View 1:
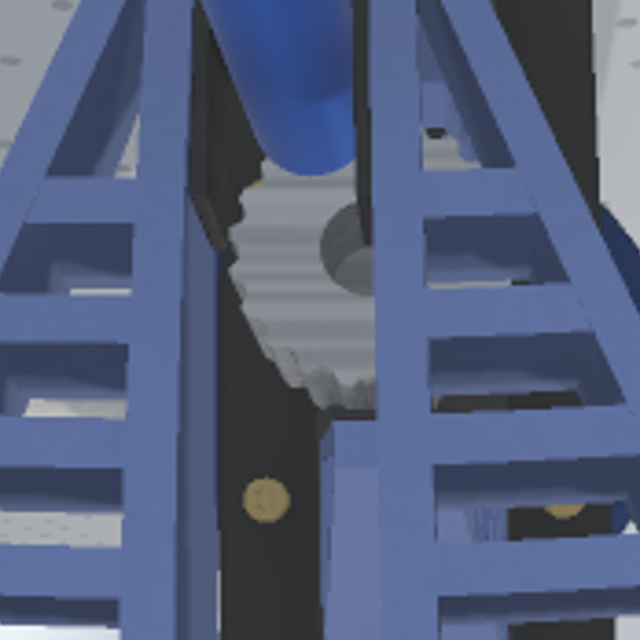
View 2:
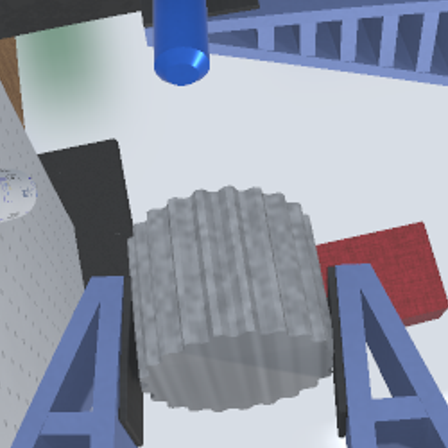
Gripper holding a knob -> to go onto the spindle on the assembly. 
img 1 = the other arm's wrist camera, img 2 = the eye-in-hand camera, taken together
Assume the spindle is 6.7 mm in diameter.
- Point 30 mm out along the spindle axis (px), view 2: (194, 304)
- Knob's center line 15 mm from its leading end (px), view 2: (239, 369)
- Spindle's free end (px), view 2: (182, 74)
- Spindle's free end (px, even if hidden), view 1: (313, 126)
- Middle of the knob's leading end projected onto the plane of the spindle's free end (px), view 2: (208, 85)
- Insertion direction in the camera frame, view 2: [-0.15, -0.81, 0.56]
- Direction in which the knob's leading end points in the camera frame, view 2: [-0.20, -0.80, 0.56]
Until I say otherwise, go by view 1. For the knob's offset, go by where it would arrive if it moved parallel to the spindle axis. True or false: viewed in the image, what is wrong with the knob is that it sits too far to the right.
True
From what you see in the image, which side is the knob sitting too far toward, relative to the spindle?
The right
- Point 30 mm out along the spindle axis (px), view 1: (344, 232)
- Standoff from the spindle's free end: 21.5 mm
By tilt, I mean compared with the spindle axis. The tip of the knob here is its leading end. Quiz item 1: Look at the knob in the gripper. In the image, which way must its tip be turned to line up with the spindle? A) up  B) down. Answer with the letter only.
B
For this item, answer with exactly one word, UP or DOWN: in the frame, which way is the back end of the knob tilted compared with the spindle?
DOWN
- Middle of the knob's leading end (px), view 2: (219, 239)
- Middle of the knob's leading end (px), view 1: (371, 247)
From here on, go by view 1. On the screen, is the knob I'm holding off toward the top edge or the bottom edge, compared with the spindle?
bottom
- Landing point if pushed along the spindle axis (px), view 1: (354, 174)
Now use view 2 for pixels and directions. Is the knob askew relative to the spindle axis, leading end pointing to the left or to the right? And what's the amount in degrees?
Left, 3 degrees
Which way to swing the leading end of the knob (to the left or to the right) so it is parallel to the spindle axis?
Right
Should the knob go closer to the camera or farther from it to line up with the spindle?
Closer
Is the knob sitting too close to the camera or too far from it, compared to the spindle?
Too far
